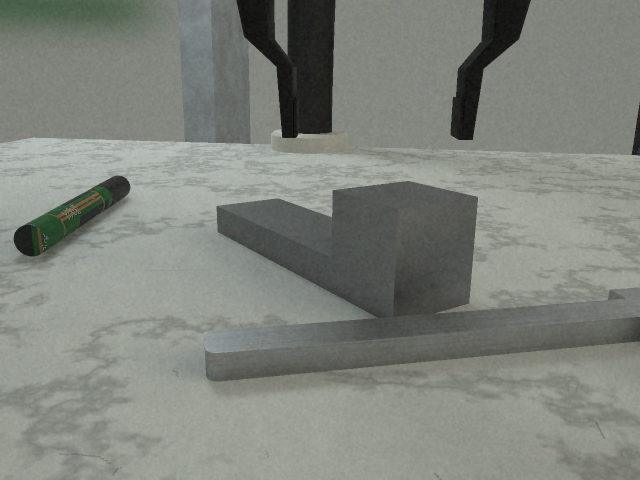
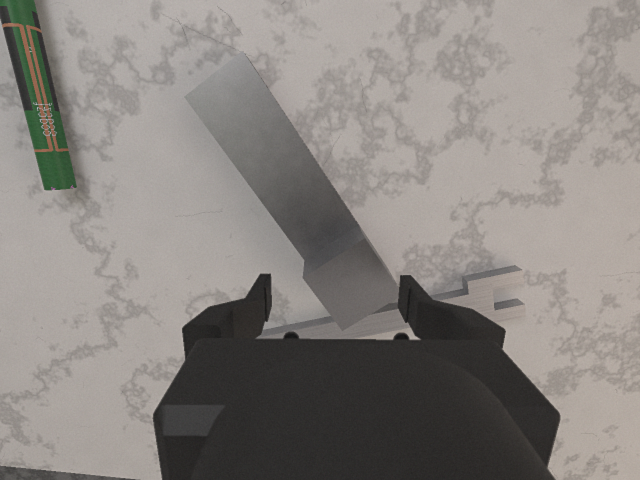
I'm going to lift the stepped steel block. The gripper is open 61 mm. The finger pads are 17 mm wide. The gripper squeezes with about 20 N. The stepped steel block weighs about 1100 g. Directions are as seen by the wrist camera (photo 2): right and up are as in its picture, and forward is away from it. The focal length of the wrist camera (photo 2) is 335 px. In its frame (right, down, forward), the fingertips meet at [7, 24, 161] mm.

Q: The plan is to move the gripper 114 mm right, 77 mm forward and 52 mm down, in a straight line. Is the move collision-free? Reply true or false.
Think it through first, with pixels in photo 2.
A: Path of the gripper's tip: [335, 290] to [490, 346]
Height above the table: 64 mm to 6 mm
After 52 mm, a finger hits the stepped steel block at [350, 326].
Answer: false
